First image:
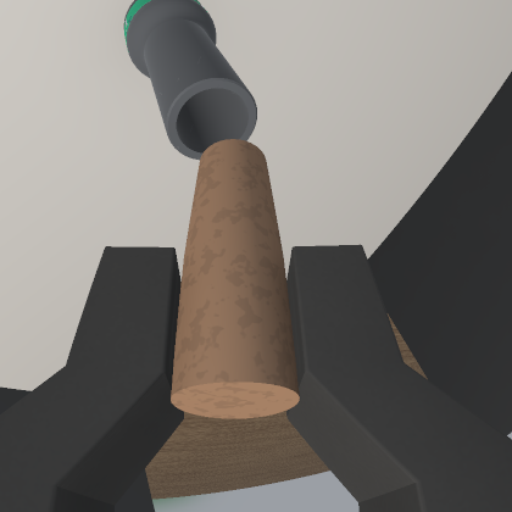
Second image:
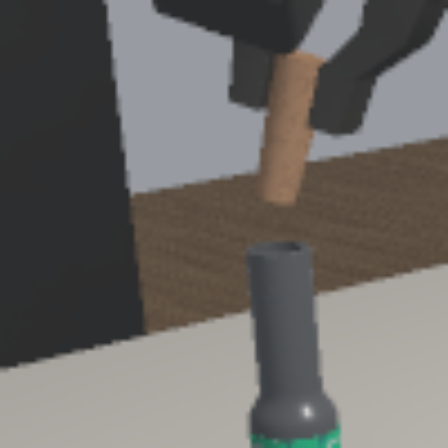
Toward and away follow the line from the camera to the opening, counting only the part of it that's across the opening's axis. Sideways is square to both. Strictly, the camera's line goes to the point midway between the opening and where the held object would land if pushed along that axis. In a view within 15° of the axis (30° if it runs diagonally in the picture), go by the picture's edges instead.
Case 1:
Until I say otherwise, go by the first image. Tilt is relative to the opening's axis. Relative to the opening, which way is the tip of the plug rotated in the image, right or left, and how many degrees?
Right, 17 degrees
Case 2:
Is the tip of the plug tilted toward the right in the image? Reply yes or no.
yes
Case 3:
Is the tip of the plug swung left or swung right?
It's swung right.
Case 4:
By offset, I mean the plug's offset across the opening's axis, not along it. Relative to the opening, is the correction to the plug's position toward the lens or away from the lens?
Toward the lens
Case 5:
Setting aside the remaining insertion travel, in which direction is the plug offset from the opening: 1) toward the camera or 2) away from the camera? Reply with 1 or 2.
2
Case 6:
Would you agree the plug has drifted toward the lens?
No
